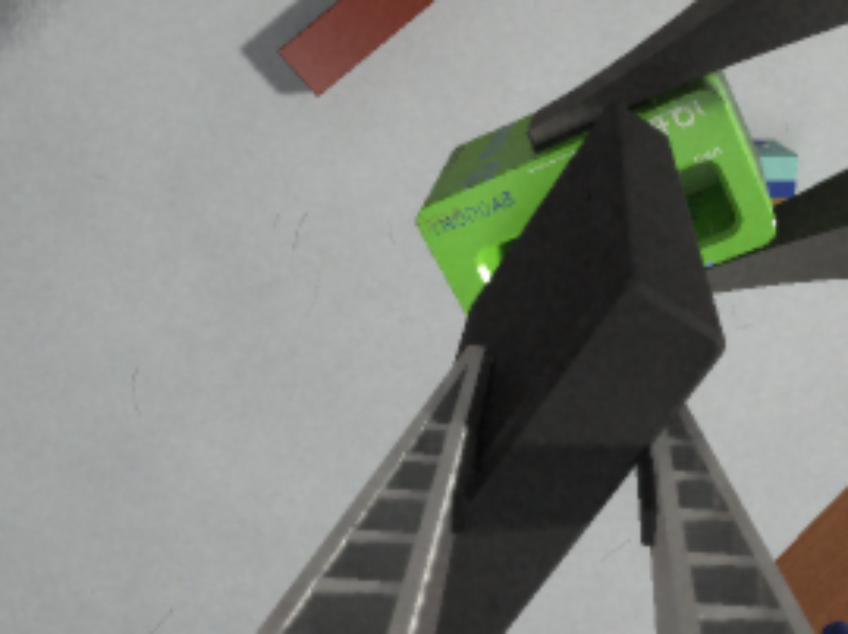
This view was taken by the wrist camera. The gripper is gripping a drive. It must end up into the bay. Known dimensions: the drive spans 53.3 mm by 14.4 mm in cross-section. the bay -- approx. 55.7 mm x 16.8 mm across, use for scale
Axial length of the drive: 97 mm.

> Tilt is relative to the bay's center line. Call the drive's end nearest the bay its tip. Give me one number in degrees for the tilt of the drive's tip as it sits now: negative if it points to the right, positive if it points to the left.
+3°

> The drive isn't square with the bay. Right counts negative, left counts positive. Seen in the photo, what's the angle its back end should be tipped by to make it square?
3°

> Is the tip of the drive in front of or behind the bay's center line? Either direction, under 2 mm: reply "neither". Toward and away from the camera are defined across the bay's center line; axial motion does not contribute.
In front

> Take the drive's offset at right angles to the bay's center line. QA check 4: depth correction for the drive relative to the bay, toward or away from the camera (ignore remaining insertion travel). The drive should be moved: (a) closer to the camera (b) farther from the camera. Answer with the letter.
b

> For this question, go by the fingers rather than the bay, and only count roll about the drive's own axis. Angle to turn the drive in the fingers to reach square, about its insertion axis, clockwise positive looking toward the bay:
-30°

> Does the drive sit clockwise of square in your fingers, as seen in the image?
Yes

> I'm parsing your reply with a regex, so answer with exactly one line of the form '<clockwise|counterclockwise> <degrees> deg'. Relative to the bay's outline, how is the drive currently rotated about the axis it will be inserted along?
counterclockwise 32 deg

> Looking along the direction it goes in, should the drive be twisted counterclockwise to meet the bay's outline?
No.

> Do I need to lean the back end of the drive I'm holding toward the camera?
No.

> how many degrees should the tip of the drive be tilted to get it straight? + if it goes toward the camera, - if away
+5°
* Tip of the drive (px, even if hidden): (566, 227)
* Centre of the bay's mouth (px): (606, 241)
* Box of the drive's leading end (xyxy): [472, 104, 666, 341]
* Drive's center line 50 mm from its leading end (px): (558, 326)
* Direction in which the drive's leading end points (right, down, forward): [0.04, -0.33, 0.94]
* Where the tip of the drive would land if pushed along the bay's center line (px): (574, 192)
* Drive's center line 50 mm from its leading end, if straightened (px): (540, 350)
